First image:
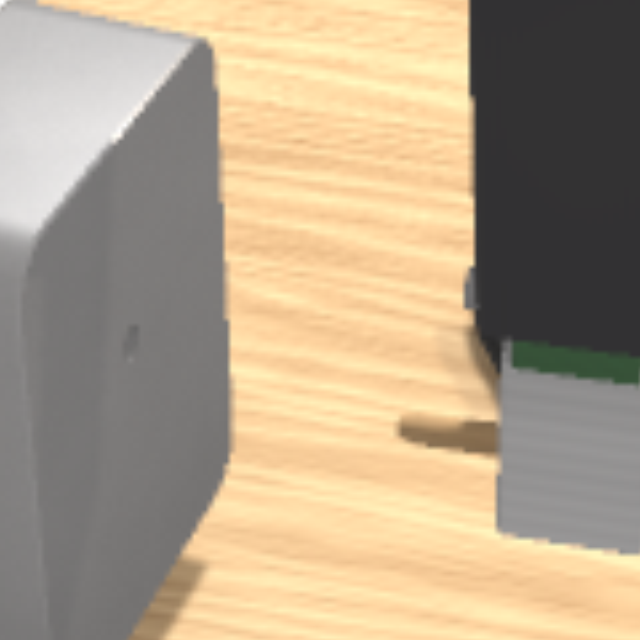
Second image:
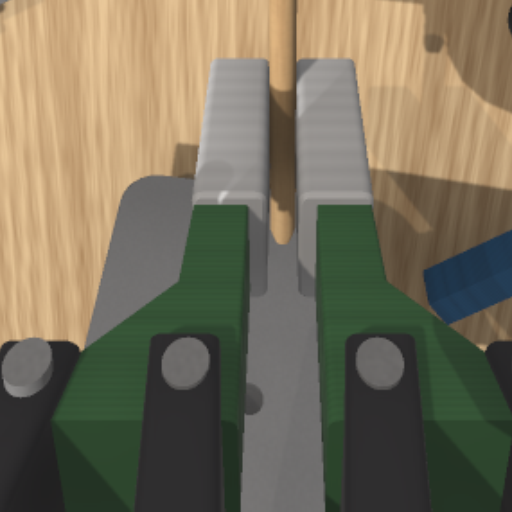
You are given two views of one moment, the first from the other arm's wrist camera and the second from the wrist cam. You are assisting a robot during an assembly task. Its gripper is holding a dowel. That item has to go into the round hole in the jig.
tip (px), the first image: (398,425)
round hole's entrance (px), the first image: (130,344)
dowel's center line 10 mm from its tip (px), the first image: (478,437)
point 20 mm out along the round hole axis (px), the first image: (272,380)
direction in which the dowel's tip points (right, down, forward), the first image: [-0.97, -0.08, 0.23]
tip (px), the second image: (282,237)
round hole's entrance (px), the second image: (248,398)
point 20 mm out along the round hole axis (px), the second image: (266,322)
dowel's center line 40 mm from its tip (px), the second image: (282,32)
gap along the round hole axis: 36.9 mm
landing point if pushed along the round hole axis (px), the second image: (248,384)
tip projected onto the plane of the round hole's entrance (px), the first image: (131,357)
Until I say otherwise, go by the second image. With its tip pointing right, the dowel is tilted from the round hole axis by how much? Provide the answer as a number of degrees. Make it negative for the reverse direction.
10
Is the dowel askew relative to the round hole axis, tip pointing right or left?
right
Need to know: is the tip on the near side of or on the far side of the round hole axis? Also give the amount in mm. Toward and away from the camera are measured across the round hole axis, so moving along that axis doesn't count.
far side, 2.2 mm
